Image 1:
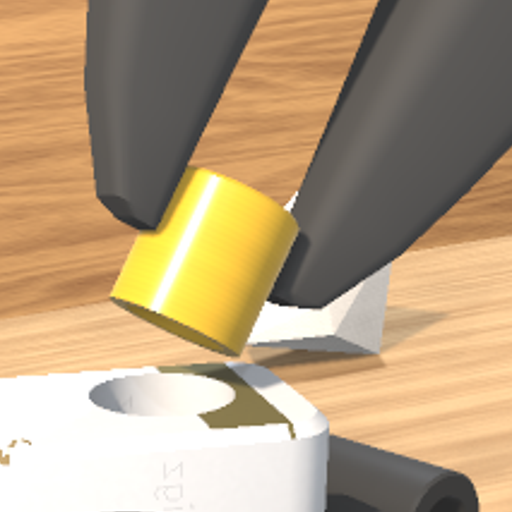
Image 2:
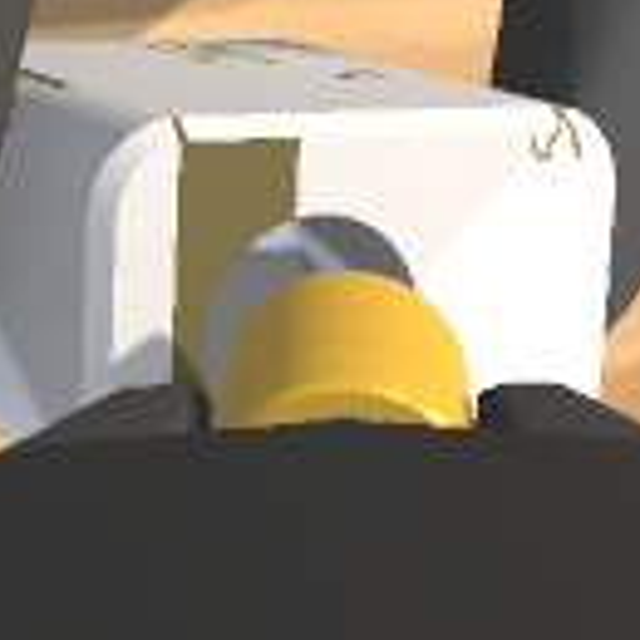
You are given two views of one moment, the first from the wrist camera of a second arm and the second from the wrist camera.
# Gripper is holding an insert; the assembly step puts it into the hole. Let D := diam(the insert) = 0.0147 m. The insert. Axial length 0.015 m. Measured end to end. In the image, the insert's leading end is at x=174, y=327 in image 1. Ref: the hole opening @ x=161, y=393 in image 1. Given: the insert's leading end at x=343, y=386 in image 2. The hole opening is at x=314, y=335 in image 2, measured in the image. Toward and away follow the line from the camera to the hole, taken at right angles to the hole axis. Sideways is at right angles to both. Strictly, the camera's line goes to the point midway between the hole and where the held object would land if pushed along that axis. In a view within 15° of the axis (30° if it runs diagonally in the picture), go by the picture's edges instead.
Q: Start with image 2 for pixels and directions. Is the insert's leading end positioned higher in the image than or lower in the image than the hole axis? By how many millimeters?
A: 2 mm lower

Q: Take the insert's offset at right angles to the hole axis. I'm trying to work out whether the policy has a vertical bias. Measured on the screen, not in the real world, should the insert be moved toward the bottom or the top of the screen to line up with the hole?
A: Top

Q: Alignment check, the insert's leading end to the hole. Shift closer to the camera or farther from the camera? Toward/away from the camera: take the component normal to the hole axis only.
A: Farther

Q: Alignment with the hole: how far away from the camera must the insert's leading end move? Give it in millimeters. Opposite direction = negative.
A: 1

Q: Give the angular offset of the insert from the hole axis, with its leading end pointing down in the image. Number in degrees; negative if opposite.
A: -23.0

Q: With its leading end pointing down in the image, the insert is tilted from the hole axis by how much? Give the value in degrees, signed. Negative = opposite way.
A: -23.0

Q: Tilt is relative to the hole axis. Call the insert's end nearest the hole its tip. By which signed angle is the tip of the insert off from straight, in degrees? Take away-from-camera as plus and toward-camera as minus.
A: +22.4°

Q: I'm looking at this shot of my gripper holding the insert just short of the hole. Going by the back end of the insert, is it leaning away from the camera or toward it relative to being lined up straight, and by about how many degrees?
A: Toward the camera, 22.4°
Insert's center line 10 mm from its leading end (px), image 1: x=215, y=239
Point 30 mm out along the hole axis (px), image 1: x=160, y=88
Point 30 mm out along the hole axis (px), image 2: x=612, y=471
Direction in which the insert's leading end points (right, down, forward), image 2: [0.00, -0.40, 0.91]
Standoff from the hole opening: 6 mm
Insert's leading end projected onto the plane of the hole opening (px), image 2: x=288, y=360
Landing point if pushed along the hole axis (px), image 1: x=174, y=388
